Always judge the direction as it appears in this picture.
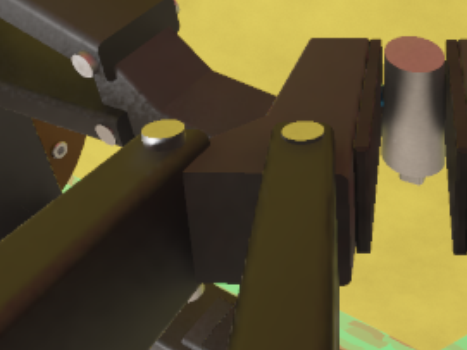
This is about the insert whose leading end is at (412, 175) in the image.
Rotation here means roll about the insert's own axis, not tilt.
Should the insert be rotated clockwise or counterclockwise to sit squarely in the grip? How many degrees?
Counterclockwise, 17°
